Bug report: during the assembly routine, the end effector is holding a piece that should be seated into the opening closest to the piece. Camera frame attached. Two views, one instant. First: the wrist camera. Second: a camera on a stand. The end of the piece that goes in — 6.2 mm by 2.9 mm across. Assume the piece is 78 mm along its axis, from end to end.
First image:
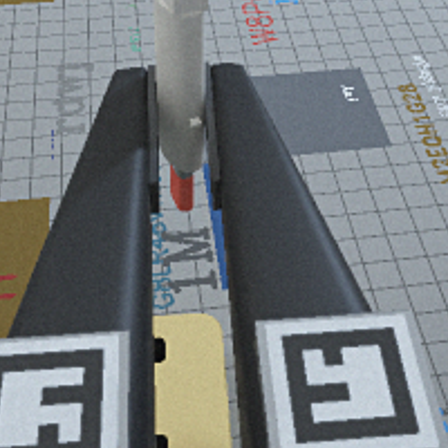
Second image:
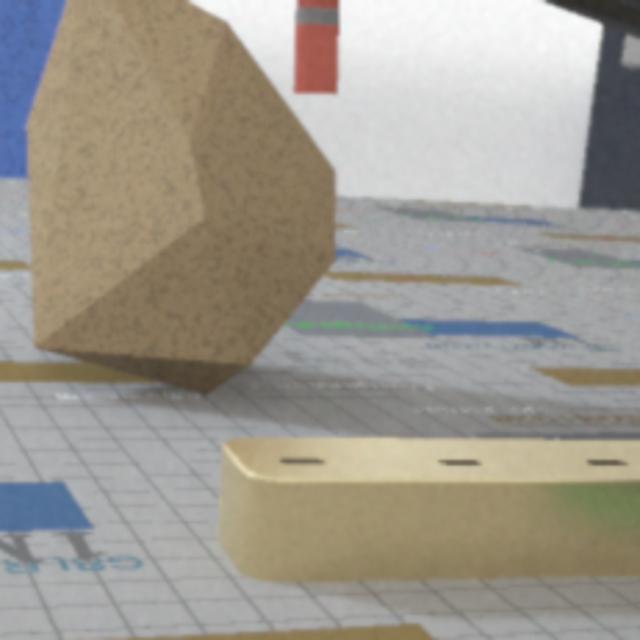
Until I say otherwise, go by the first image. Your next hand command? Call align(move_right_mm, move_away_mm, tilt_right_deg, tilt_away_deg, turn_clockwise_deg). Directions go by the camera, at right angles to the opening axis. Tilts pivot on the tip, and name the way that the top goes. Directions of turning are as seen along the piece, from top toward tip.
align(-6.6, 0.4, -1, -2, 17)
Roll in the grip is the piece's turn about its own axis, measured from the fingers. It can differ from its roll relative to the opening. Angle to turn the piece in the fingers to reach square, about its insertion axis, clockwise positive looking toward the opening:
+17.5°
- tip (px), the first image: (182,200)
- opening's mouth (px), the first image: (158,349)
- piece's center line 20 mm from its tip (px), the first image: (180,115)
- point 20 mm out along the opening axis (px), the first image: (153,292)
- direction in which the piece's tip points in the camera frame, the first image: [-0.03, 0.78, 0.62]
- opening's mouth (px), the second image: (302,461)
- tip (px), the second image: (315,94)
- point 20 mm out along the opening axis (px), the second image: (312,313)
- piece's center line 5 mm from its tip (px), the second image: (316,52)
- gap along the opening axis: 46.8 mm
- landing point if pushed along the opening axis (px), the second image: (292,449)
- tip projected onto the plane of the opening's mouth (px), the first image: (188,348)
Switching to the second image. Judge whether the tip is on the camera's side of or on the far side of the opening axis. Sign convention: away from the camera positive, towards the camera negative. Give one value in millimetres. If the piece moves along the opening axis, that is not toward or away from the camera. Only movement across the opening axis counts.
6.5
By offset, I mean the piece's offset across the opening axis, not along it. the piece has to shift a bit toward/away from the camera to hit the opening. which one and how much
toward, 6.5 mm
